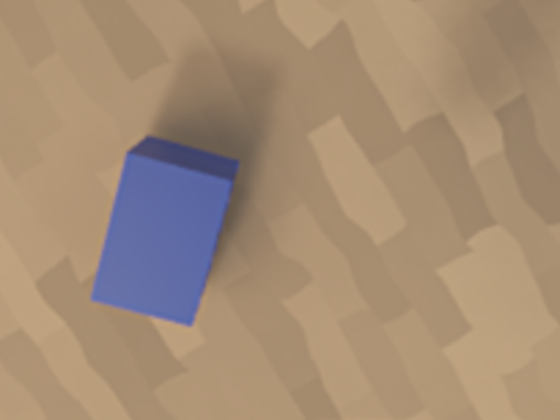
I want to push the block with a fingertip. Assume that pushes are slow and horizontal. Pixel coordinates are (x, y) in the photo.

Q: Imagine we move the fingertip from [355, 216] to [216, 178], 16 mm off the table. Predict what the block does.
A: It slides, and turns counterclockwise by about 30° (seen from above).

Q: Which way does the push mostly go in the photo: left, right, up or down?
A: left
